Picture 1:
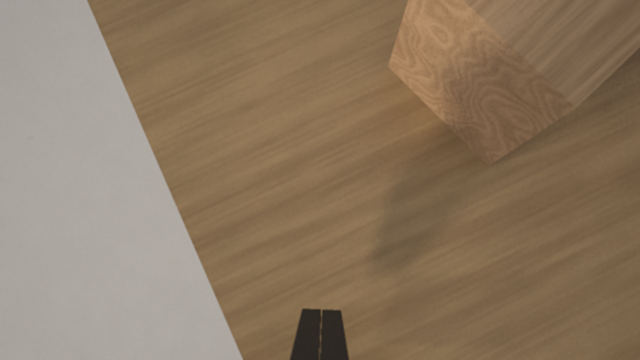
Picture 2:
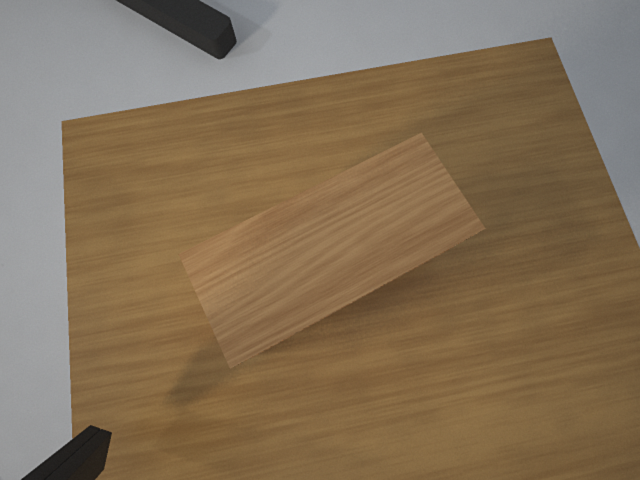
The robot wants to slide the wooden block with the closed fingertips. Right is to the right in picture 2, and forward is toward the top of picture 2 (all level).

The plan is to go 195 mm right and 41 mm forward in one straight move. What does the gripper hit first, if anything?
Nothing
